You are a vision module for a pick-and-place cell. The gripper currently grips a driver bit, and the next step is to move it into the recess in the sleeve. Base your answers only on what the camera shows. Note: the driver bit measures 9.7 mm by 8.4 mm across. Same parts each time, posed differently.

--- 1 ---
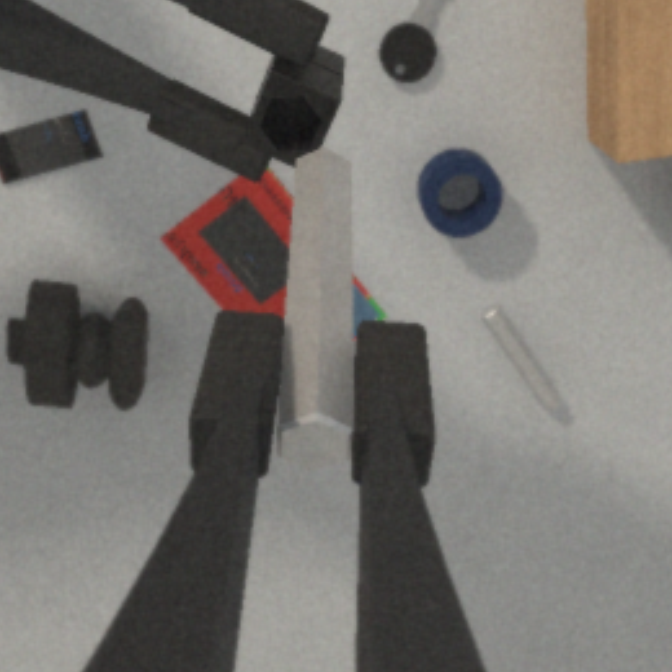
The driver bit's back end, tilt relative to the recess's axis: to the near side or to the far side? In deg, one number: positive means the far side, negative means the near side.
8.4
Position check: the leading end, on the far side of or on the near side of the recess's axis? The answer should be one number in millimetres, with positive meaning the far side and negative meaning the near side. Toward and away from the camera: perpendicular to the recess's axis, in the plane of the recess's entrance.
2
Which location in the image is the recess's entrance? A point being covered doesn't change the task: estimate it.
(290, 124)

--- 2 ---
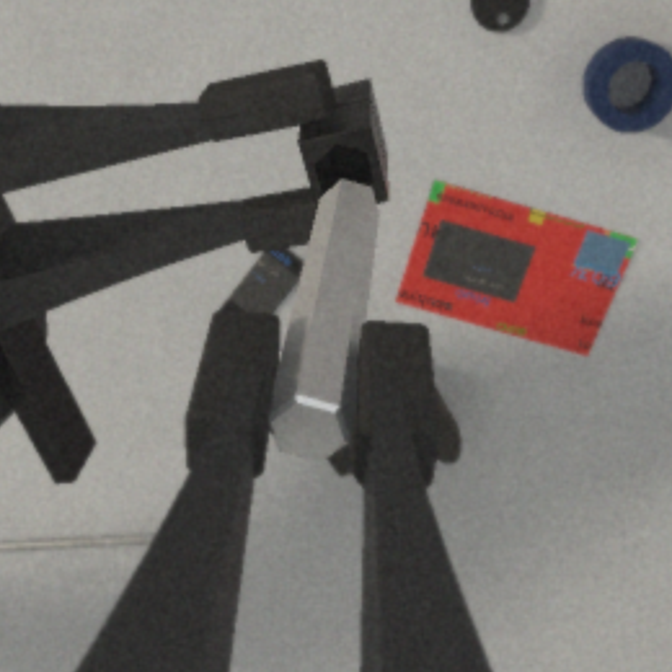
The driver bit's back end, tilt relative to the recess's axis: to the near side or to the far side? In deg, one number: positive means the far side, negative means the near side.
1.4
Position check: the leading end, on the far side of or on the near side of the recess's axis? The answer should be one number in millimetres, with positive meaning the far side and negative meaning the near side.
2
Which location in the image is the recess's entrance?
(344, 173)

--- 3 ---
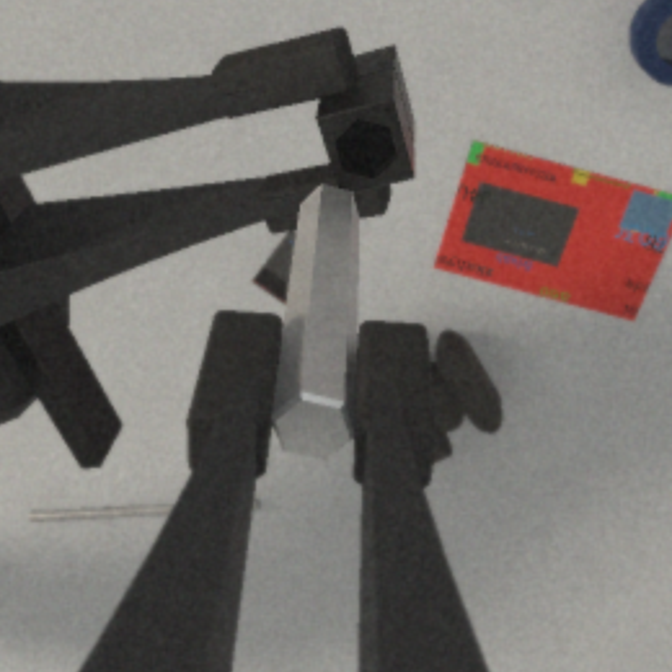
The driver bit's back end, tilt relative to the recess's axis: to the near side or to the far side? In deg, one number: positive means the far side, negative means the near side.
-2.9
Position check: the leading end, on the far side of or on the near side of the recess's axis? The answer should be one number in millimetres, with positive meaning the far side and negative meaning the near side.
10
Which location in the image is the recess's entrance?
(366, 149)

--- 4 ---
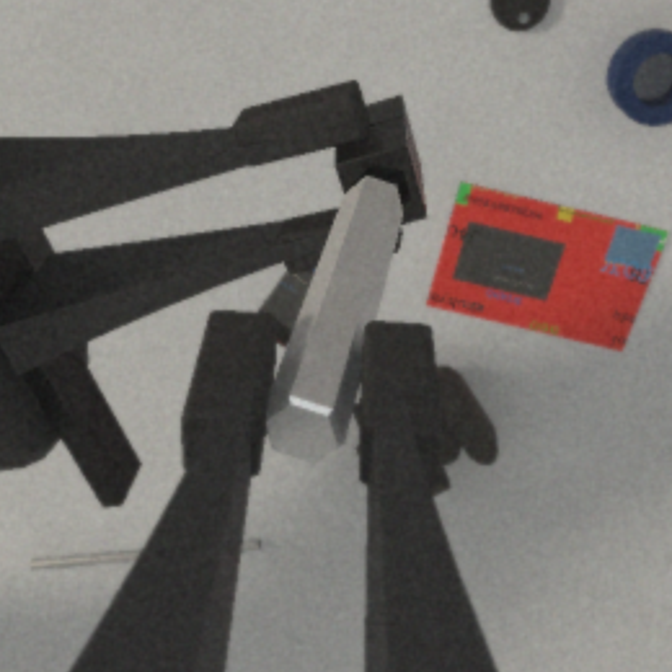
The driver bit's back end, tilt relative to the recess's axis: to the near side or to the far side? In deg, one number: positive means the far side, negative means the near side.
1.8
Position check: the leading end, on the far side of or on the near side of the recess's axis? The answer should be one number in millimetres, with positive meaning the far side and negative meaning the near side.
-2
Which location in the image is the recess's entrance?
(381, 192)
